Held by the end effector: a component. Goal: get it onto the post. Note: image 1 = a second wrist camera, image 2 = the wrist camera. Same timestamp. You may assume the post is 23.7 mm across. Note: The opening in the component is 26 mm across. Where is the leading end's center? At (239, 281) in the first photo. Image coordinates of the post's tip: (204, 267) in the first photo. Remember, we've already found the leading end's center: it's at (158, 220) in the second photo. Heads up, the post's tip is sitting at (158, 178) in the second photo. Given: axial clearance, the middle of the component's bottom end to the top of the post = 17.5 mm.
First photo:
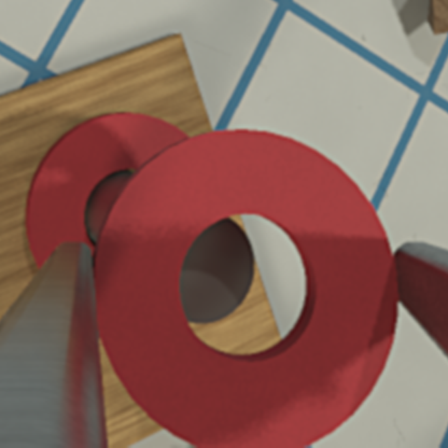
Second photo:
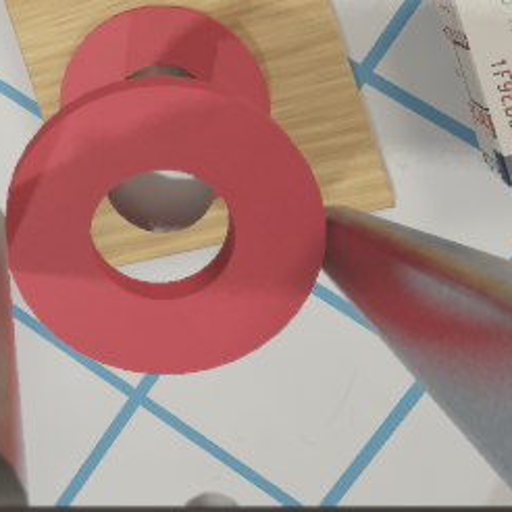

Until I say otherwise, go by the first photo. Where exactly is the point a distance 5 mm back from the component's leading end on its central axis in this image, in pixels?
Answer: (247, 286)
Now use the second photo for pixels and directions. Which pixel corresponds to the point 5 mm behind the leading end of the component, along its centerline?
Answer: (162, 235)
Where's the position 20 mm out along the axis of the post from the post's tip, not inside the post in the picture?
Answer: (156, 215)
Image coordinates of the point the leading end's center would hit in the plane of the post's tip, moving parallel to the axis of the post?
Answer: (159, 187)
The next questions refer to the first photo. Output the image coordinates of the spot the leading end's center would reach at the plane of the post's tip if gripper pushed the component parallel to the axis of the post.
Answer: (203, 258)
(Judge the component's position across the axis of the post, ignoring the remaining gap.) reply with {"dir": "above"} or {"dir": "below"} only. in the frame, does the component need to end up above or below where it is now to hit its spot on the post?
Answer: {"dir": "below"}
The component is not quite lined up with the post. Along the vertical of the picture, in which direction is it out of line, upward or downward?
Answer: Upward
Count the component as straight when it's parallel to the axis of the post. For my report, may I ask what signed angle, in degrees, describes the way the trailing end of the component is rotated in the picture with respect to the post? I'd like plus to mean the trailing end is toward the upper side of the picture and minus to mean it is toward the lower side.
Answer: +7°
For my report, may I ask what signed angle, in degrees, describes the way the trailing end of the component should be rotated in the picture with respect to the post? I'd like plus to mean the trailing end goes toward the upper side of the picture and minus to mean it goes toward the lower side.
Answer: -7°
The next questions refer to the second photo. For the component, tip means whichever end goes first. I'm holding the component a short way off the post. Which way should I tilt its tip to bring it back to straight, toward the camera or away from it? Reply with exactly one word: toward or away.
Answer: away
